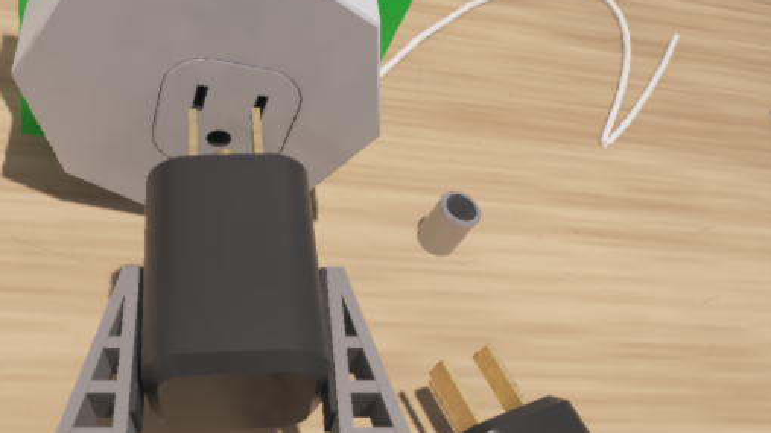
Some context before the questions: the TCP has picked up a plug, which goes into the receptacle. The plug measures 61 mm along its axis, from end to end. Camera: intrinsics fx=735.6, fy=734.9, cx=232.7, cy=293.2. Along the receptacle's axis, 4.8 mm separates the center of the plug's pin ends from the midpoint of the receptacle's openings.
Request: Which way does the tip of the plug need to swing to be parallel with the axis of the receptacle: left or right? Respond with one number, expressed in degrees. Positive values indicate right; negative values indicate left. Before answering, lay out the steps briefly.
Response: Tip at x=224, y=135
50 mm back along its center line: x=234, y=348
If it were straight, that would be at x=222, y=347
The difference has a component of 11.5 px right
At about 5.67 px/mm, that's 11.5 / 5.67 = 2.0 mm
Its rear end leans asin(2.0 / 50) = 2° that way, so its tip points left
Answer: 2
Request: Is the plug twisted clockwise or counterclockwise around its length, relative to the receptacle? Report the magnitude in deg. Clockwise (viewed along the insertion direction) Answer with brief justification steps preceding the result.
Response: Across its tip, its midline runs from x=190, y=136 to x=258, y=134
Matched to the receptacle, that would run from x=191, y=131 to x=256, y=140
So it's rolled about 13° counterclockwise
Answer: 13° counterclockwise
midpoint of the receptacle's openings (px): x=224, y=120
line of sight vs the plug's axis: 47°
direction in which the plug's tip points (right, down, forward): [-0.04, -0.86, 0.51]
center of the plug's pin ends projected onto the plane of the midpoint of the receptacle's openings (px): x=224, y=119
